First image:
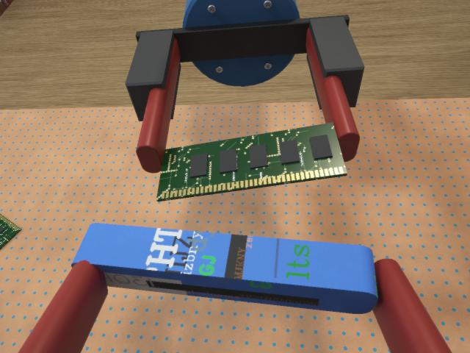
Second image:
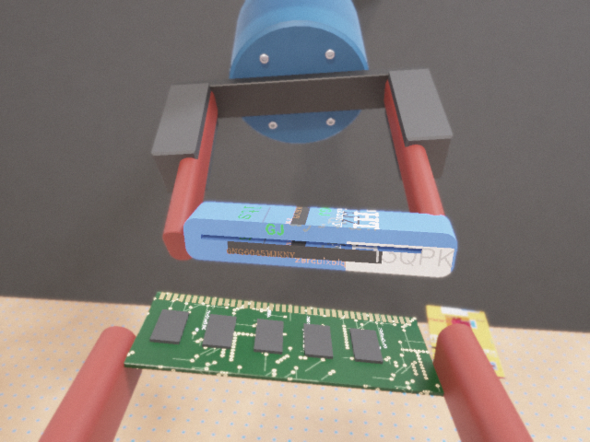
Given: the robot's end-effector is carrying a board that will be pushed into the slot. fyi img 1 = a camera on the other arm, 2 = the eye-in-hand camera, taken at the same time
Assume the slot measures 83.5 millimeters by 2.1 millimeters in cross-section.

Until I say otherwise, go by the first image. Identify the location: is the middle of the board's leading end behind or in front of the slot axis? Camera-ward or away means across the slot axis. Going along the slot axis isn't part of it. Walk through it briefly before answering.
The first image: leading end at (248, 188), slot at (230, 245)
The second image: leading end at (288, 306), slot at (307, 243)
Let g be the gap along the axis, d the offset away from the first image's camera, and s the offset to the right in the first image
s ≈ 3.2 mm
In the first image it looks 24.9 mm out along the axis: 0.88 g - 0.48 d + 0.01 s = 24.9
In the second image it looks 21.1 mm out along the axis: 0.48 g + 0.81 d + 0.32 s = 21.1
Solving: g = 31.6 mm, d = 6.1 mm
Answer: Behind
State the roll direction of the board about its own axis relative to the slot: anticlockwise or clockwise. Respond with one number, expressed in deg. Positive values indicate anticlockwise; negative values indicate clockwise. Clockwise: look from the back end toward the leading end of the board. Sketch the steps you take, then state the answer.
Across its leading end, its midline runs from (160, 200) to (342, 175)
Matched to the slot, that would run from (157, 193) to (341, 183)
So it's rolled about 8° clockwise
Answer: -8
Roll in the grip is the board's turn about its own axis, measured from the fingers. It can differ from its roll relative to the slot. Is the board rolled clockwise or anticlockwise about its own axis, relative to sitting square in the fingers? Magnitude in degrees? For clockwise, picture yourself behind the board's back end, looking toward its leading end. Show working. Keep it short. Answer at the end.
Across its leading end, its midline runs from (160, 200) to (342, 175)
Square in the fingers, that would run from (157, 193) to (341, 183)
So it's rolled about 8° clockwise
Answer: Clockwise, 8 degrees
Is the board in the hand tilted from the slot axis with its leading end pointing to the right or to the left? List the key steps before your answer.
Leading end at (248, 188)
30 mm back along its center line: (246, 139)
If it were straight, that would be at (255, 139)
The difference has a component of 9.4 px to the left
At about 2.07 px/mm, that's 9.4 / 2.07 = 4.5 mm
Its back end leans asin(4.5 / 30) = 9° that way, so its leading end points to the right
Answer: Right
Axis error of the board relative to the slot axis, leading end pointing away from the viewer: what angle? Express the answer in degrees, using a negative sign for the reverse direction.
-1
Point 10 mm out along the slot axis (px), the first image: (234, 222)
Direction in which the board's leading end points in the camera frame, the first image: [0.01, 0.76, -0.65]
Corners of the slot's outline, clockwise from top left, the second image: (204, 234), (418, 248), (417, 253), (204, 239)
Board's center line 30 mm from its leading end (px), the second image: (287, 375)
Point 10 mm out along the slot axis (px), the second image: (304, 257)
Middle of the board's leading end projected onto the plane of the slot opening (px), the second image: (301, 257)
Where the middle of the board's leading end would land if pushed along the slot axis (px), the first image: (238, 254)
